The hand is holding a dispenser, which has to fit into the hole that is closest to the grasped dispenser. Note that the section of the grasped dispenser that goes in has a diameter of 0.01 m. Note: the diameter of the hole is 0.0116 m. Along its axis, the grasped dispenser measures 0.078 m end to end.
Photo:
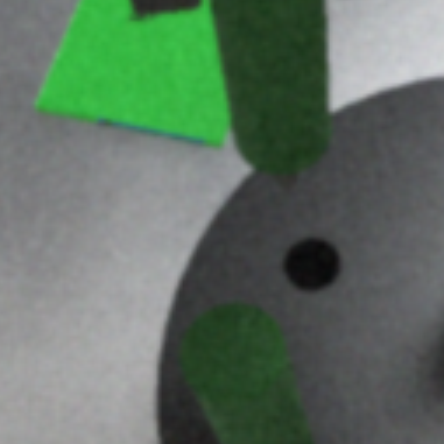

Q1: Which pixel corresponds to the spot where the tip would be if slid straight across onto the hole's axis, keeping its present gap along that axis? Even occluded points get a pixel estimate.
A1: (293, 173)
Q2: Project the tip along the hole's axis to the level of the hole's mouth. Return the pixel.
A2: (306, 276)
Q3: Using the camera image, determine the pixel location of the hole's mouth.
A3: (312, 264)
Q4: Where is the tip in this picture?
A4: (287, 187)
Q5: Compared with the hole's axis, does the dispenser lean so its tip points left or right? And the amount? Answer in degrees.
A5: Left, 3°
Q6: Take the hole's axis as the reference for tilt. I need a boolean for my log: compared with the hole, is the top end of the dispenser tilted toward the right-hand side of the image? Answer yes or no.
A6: yes
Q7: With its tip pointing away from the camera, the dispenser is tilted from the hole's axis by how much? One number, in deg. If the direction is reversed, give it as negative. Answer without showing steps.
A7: 0
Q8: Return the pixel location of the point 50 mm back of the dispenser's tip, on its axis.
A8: (270, 19)
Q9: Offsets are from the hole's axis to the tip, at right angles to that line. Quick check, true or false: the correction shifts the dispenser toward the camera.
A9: False
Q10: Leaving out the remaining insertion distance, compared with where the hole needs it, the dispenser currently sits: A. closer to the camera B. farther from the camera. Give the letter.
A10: A
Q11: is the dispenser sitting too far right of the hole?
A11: no
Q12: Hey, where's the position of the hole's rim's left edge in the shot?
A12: (283, 270)
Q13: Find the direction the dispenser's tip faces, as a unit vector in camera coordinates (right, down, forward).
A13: [0.14, 0.35, 0.93]
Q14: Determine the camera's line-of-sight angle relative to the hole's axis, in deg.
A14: 24°
